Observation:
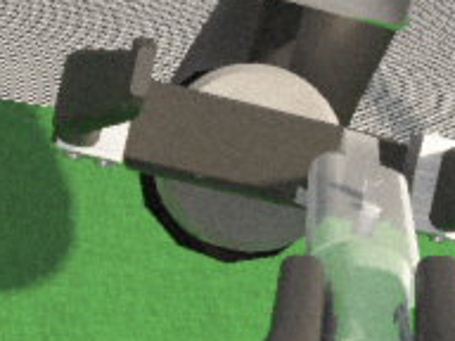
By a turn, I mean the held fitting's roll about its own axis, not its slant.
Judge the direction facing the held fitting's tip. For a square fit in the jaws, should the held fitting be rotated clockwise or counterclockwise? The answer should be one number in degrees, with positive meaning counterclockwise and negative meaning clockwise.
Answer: -17.2
